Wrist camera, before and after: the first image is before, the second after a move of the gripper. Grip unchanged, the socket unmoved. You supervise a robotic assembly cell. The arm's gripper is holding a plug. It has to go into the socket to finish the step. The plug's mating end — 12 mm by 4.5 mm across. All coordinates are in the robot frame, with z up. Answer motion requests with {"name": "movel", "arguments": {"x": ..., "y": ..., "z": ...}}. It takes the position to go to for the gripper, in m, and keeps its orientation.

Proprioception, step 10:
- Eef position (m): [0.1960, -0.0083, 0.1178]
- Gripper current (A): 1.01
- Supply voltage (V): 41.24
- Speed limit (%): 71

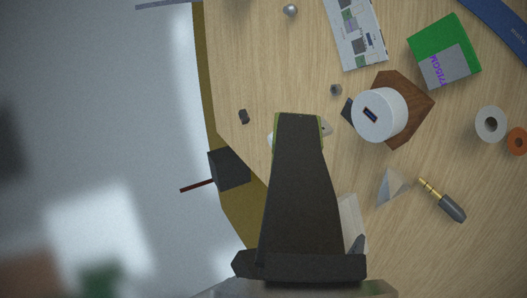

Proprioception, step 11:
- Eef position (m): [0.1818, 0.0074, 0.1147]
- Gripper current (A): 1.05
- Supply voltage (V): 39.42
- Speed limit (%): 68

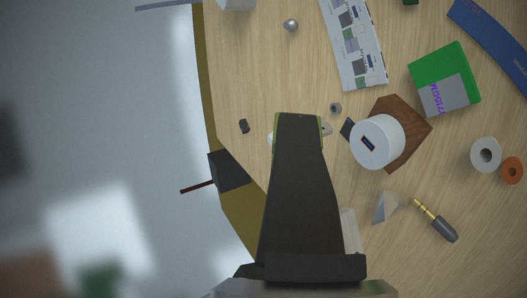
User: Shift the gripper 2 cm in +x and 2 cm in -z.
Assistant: {"name": "movel", "arguments": {"x": 0.2018, "y": 0.0074, "z": 0.0947}}
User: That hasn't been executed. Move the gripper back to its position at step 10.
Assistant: {"name": "movel", "arguments": {"x": 0.1960, "y": -0.0083, "z": 0.1178}}
